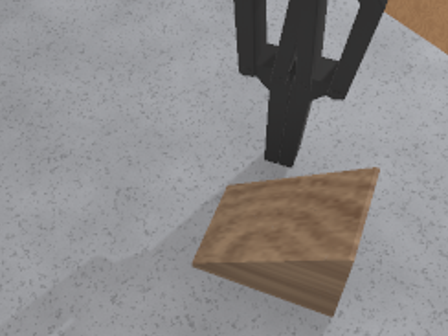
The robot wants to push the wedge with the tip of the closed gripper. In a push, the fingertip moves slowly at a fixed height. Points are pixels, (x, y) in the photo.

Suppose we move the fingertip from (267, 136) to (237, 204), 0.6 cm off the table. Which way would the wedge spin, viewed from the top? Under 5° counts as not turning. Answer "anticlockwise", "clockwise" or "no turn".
anticlockwise
